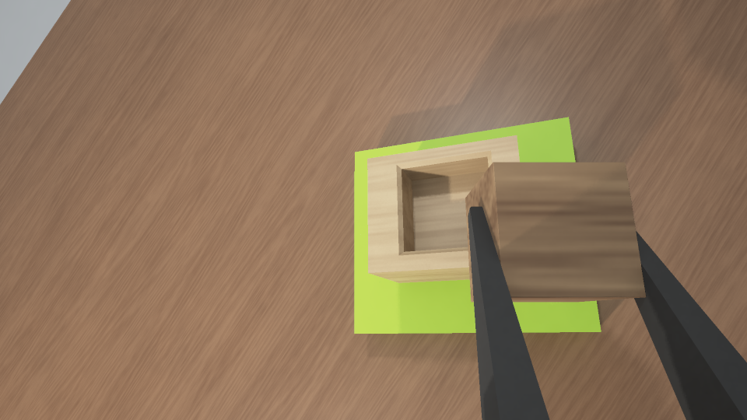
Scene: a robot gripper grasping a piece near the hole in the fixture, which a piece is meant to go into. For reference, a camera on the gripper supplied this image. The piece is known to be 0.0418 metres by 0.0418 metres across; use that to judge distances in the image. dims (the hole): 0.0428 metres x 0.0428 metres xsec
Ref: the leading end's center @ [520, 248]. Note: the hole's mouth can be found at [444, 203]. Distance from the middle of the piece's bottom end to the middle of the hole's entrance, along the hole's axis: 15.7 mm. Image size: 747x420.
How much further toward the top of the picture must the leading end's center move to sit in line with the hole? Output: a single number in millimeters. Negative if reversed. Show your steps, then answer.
Leading end at [520, 248], hole at [444, 203]
Gap along the axis ≈ 15.7 mm
Pushed straight in, it lands at [521, 254]
Its miss has a component of 56.9 px toward the bottom of the picture
Scale that way ≈ 2.15 px/mm
Offset = 56.9 / 2.15 = 26.5 mm
So: 26.5

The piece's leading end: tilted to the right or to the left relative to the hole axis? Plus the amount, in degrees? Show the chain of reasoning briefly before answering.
Leading end at [520, 248]
30 mm back along its center line: [550, 234]
If it were straight, that would be at [516, 233]
The difference has a component of 33.8 px to the right
At about 3.2 px/mm, that's 33.8 / 3.2 = 10.6 mm
Its top leans asin(10.6 / 30) = 21° that way, so its leading end points to the left
So: 21 degrees left

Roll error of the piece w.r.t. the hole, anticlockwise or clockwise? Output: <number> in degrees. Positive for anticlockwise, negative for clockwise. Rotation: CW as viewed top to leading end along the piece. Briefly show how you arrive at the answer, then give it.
Across its leading end, its midline runs from [515, 198] to [524, 302]
Matched to the hole, that would run from [515, 198] to [525, 301]
So it's rolled about 1° clockwise
So: -1

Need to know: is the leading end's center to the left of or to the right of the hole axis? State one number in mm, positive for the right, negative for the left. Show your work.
Leading end at [520, 248], hole at [444, 203]
Gap along the axis ≈ 15.7 mm
Pushed straight in, it lands at [521, 254]
Its miss has a component of 73.0 px to the right
Scale that way ≈ 2.26 px/mm
Offset = 73.0 / 2.26 = 32.3 mm
So: 32.3

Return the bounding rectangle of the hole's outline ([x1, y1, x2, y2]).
[400, 155, 495, 251]

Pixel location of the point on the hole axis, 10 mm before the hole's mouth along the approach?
[440, 197]

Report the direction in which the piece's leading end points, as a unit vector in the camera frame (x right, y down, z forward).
[0.00, 0.24, 0.97]

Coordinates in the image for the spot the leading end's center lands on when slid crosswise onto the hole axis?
[437, 194]
